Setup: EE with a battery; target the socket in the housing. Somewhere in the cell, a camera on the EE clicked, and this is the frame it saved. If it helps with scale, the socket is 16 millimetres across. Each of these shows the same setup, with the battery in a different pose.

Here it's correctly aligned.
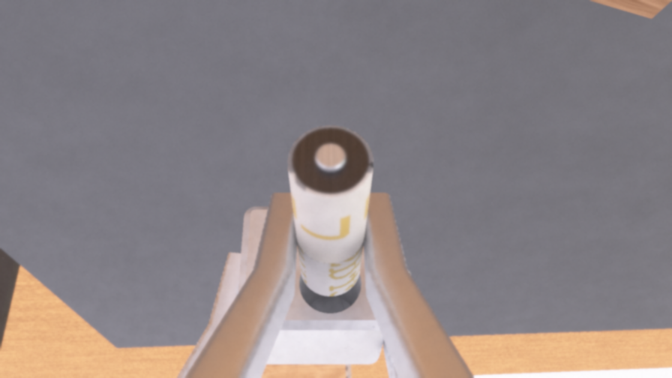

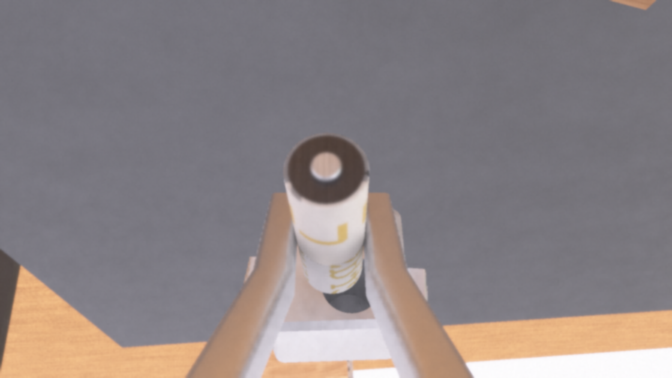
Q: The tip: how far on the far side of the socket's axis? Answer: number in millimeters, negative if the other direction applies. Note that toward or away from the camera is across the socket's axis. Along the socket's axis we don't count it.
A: -1
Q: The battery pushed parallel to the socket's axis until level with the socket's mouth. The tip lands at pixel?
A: [332, 287]

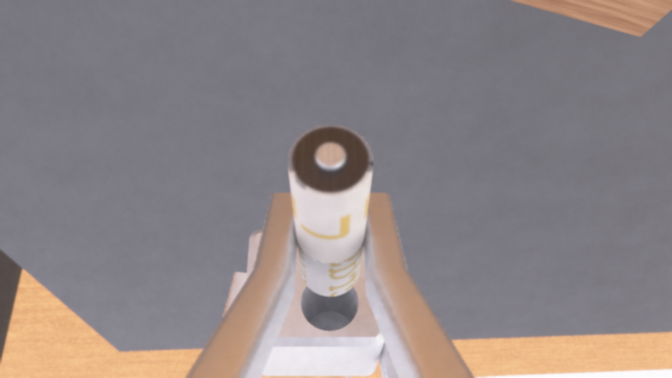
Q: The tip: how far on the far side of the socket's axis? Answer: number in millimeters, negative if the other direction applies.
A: 1
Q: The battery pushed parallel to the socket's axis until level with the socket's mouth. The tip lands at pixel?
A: [330, 300]

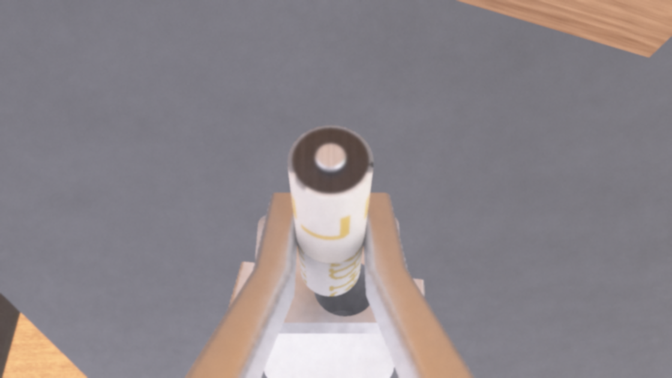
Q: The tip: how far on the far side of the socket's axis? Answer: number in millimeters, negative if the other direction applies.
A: 0
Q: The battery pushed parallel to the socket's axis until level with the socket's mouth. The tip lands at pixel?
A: [330, 286]

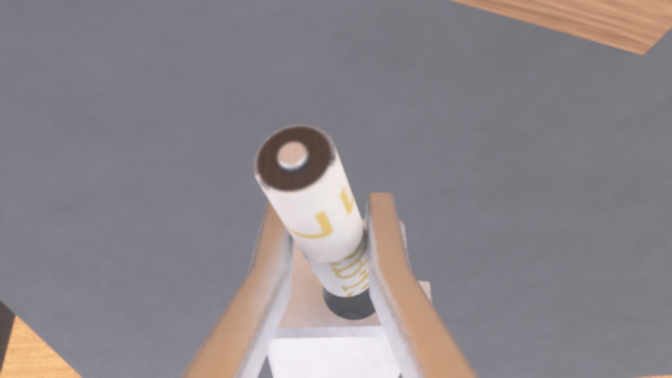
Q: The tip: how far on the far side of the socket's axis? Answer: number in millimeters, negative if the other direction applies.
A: 0
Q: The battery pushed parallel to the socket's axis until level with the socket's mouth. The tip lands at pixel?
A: [346, 291]

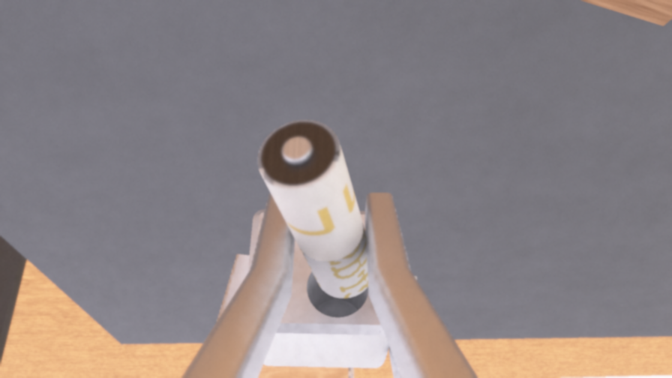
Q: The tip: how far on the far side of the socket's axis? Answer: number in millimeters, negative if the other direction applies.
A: 0
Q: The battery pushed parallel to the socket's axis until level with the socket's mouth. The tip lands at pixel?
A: [344, 287]
